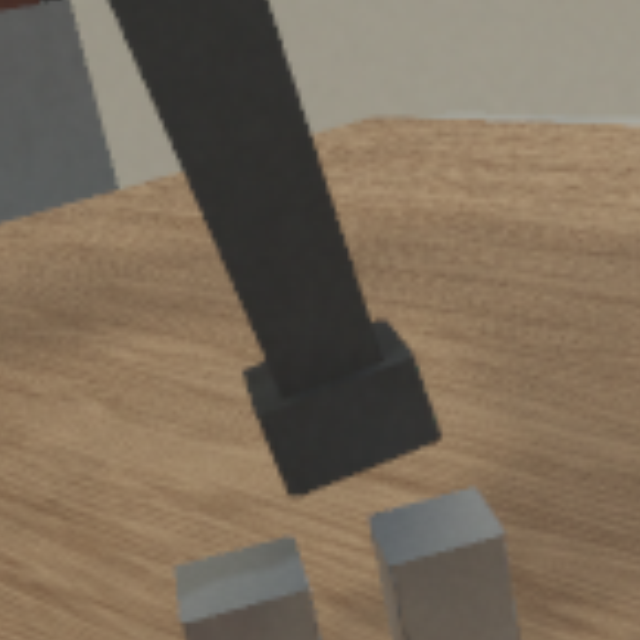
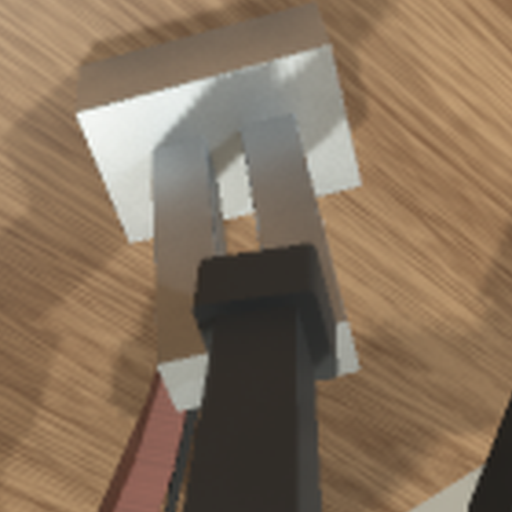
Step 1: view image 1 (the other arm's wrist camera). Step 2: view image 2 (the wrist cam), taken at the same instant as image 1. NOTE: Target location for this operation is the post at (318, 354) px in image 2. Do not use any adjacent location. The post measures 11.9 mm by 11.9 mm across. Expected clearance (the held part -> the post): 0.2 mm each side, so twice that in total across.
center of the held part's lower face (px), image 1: x=355, y=443
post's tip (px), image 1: x=434, y=524
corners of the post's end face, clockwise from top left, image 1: x=366, y=515, x=475, y=486, x=506, y=533, x=388, y=566
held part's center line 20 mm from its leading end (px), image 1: x=293, y=281
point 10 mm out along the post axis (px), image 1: x=418, y=435
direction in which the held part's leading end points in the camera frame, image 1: [0.25, 0.89, 0.37]
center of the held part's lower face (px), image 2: x=268, y=293
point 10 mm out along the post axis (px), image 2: x=328, y=403
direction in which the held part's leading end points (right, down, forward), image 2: [0.11, -0.58, 0.81]
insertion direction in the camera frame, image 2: [-0.04, -0.58, 0.82]
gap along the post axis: 2.9 mm
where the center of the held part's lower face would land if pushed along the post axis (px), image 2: x=266, y=280
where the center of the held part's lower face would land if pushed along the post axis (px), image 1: x=360, y=466
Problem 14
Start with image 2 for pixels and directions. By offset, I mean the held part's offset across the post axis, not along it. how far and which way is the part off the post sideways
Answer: 5.7 mm left
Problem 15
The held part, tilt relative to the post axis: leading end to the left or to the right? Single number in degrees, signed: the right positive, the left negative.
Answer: 8.5
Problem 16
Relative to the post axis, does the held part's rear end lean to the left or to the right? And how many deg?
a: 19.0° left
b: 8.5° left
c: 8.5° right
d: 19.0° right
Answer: b
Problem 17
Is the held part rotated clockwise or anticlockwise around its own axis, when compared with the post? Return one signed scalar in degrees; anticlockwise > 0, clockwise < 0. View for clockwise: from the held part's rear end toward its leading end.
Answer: 0.0
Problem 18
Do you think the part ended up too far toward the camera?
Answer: Yes
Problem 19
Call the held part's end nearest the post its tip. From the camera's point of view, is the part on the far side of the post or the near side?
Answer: The near side
